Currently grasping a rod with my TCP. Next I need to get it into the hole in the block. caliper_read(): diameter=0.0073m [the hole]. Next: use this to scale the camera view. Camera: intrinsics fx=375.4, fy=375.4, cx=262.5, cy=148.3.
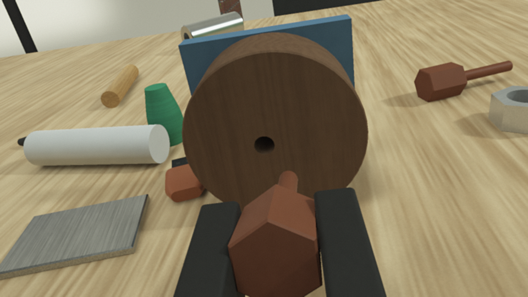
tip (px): [288, 179]
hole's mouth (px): [264, 145]
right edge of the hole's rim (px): [274, 145]
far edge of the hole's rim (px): [264, 154]
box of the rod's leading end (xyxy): [279, 170, 297, 187]
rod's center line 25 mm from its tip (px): [284, 206]
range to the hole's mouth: 13.3 cm
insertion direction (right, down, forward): [0.04, -0.47, 0.88]
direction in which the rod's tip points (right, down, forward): [0.11, -0.22, 0.97]
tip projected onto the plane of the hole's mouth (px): [288, 166]
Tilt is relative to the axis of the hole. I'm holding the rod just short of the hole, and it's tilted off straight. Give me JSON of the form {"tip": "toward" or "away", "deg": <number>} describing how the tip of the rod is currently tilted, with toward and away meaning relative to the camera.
{"tip": "away", "deg": 15}
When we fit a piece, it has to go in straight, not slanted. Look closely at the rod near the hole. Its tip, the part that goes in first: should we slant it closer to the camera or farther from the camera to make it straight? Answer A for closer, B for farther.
A
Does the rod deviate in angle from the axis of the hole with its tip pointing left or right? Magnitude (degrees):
4 deg right
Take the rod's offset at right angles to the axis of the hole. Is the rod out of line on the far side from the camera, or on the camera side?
On the far side from the camera, 8.4 mm.
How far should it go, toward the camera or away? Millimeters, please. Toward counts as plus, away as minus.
+8.4 mm
